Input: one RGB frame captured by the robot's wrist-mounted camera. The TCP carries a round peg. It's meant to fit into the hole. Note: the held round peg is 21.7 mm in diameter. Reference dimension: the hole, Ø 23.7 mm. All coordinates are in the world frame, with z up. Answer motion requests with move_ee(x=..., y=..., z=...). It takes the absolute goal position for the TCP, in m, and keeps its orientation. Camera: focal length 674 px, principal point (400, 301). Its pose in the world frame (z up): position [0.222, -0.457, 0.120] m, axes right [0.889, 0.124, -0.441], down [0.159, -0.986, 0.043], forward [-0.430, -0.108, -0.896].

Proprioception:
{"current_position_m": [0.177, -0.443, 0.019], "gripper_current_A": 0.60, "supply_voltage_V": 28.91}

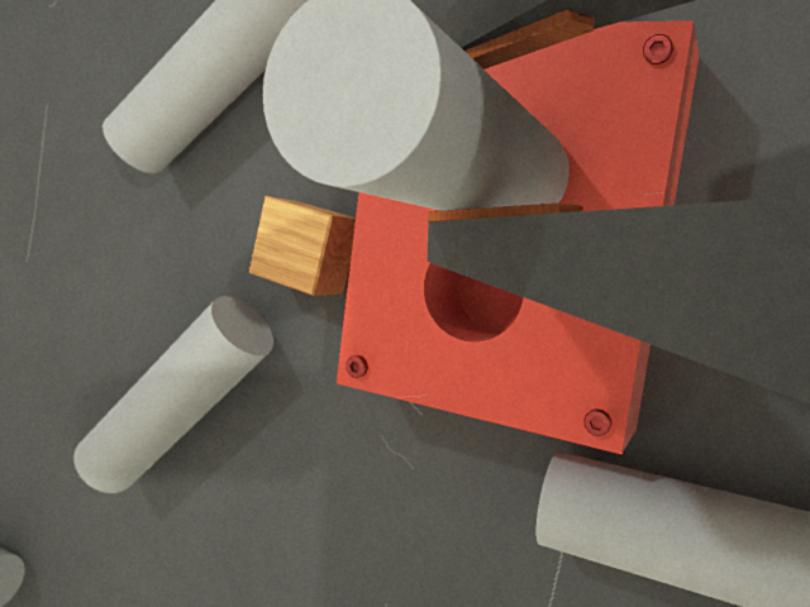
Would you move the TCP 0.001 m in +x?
move_ee(x=0.178, y=-0.443, z=0.019)
